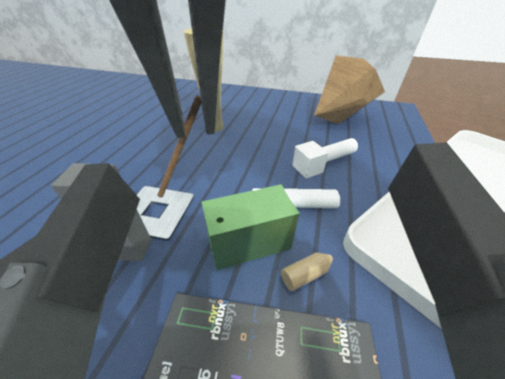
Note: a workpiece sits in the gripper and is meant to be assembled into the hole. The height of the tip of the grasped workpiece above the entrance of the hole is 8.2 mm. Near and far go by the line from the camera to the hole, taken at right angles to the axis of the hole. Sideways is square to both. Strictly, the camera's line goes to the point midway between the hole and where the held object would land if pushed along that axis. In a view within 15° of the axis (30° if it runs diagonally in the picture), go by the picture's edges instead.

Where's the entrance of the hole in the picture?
(220, 219)

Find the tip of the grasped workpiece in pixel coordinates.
(160, 196)

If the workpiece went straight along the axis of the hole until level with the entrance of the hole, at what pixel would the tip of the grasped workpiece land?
(163, 204)

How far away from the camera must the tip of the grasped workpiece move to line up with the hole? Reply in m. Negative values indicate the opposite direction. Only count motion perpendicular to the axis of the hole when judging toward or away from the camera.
-0.026

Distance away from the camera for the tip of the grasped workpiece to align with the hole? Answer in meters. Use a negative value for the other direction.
-0.026

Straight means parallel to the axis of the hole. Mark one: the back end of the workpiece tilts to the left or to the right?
right

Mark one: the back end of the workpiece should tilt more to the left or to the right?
left
